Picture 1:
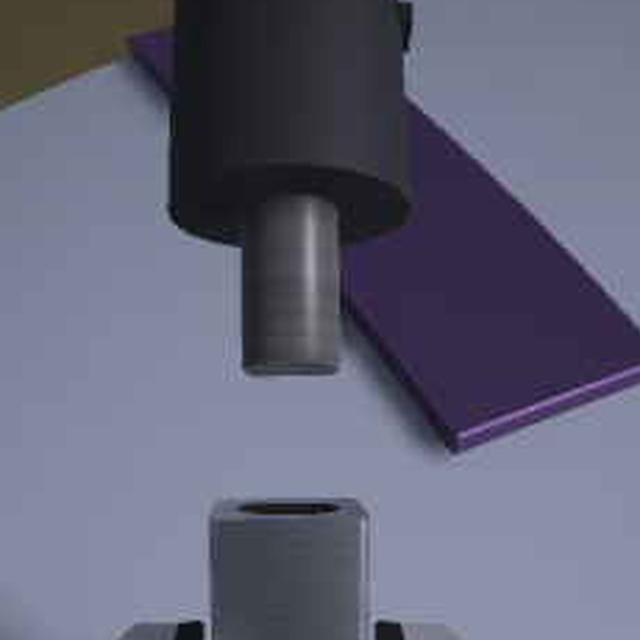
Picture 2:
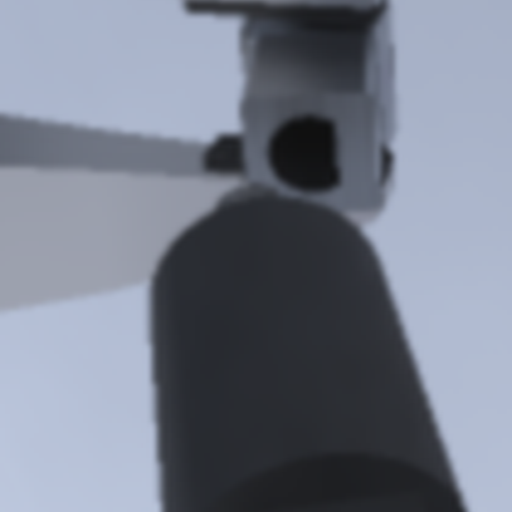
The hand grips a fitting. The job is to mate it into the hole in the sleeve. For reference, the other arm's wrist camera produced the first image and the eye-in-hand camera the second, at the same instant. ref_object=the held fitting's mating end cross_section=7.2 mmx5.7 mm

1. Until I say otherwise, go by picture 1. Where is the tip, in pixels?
(291, 370)
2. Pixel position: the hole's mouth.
(288, 508)
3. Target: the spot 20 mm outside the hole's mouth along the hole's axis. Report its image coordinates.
(287, 255)
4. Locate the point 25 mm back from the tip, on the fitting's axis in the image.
(287, 75)
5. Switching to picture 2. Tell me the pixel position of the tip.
(253, 219)
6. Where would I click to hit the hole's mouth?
(311, 155)
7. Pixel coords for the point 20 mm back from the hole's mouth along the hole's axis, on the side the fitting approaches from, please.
(297, 276)
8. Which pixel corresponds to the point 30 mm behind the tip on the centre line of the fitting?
(299, 447)
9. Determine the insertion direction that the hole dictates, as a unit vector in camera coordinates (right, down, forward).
[-0.07, -0.54, 0.84]
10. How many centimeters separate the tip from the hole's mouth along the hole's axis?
1.1 cm
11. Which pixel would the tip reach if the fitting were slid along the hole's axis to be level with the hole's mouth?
(264, 158)
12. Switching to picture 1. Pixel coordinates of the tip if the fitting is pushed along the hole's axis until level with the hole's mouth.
(291, 515)
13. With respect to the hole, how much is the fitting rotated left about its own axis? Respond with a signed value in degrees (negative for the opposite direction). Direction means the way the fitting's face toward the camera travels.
3
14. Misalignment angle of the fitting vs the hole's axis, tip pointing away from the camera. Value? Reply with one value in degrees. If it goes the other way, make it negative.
-11
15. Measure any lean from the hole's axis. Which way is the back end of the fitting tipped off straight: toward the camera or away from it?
The back end is tipped away from the camera.
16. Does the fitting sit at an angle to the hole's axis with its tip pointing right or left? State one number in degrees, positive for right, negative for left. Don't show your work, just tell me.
0
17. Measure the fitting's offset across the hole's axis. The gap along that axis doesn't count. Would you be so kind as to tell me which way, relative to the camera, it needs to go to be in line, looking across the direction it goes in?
Away from the camera
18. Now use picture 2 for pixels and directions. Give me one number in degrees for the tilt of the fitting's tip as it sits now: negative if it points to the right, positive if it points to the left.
+11°
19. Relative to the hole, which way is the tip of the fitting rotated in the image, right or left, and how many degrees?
Left, 11 degrees
